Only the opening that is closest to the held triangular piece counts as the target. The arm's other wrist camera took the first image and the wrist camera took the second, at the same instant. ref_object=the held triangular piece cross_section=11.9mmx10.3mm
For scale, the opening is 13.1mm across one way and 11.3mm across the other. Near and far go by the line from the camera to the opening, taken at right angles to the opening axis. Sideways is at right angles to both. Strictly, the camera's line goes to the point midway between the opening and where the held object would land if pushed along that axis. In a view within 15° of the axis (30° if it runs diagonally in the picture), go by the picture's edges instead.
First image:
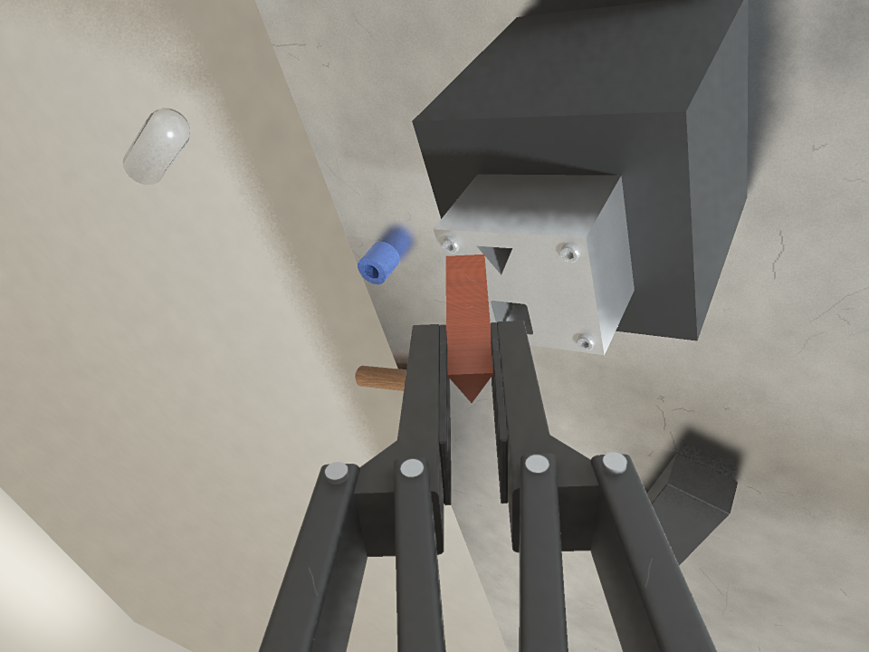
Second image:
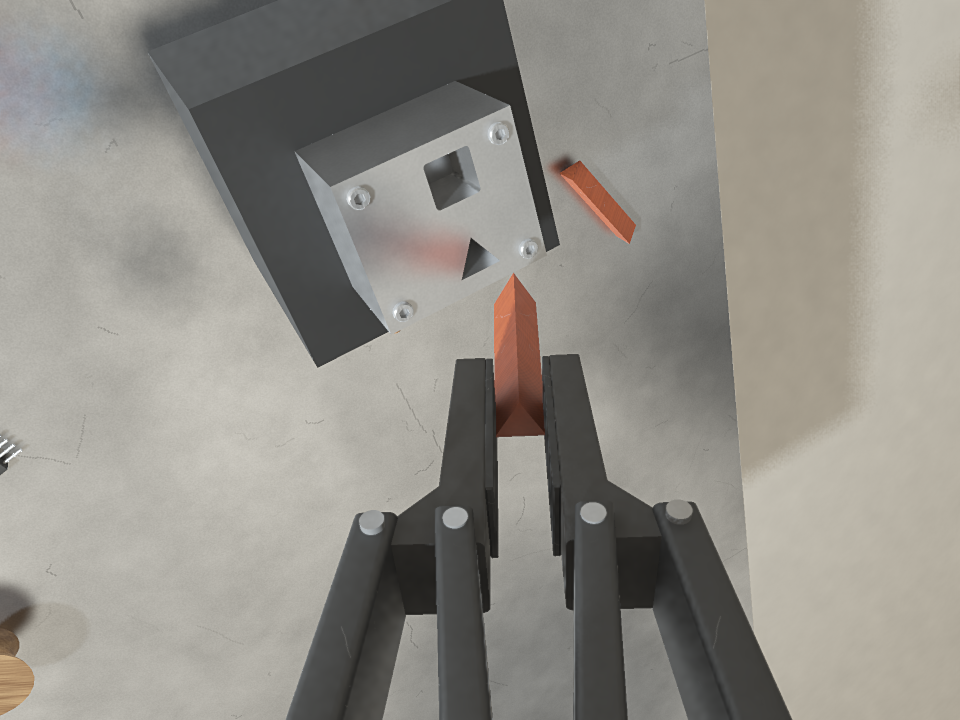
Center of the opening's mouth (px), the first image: [496, 256]
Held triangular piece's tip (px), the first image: [465, 264]
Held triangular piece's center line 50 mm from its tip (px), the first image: [470, 373]
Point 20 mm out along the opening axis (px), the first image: [470, 294]
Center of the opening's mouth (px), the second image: [477, 259]
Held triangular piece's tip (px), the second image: [514, 293]
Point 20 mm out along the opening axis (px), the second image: [510, 286]
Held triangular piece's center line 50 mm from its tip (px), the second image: [519, 413]
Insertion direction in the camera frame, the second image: [-0.44, -0.46, 0.78]
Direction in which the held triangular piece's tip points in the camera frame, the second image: [0.01, -0.62, 0.78]
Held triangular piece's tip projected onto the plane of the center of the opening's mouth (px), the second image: [492, 274]
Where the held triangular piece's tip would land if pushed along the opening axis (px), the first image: [484, 238]
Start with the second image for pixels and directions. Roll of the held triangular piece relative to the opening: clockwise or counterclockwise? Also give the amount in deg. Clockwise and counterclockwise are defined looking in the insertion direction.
Clockwise, 11°
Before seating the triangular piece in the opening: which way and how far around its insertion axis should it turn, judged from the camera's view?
counterclockwise 11°
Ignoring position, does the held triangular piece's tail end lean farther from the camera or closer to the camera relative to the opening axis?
Closer
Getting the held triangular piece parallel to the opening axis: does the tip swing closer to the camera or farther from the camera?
Closer
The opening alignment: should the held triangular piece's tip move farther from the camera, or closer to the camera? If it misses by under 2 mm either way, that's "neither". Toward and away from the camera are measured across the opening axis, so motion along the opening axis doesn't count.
Closer
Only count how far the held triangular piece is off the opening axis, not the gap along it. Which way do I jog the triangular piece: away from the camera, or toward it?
toward
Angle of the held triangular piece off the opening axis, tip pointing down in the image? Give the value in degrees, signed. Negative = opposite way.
-24
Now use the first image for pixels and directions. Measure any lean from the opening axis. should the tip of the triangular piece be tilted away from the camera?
no
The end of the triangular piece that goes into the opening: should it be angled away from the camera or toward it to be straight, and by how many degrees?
Toward the camera, 19°
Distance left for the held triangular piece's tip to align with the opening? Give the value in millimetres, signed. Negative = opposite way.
-6.6
